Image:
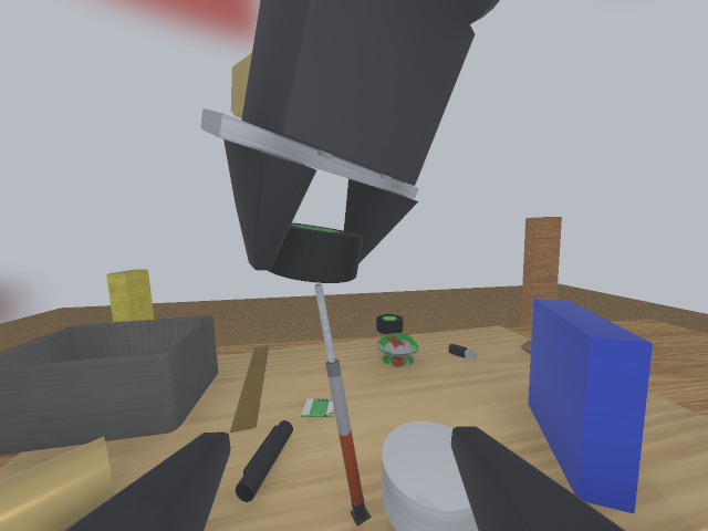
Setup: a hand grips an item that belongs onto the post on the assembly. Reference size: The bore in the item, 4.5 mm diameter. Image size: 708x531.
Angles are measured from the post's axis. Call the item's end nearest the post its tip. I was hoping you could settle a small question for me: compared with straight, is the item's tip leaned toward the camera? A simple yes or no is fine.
No
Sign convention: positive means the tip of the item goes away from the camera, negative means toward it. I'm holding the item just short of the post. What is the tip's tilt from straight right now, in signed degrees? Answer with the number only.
3
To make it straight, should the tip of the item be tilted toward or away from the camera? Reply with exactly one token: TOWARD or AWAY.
TOWARD
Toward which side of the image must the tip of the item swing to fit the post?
Right
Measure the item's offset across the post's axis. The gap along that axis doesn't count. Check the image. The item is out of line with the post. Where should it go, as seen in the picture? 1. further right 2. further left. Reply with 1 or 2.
1
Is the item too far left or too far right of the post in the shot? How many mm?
Left, 2.1 mm
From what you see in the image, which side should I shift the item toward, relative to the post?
The right
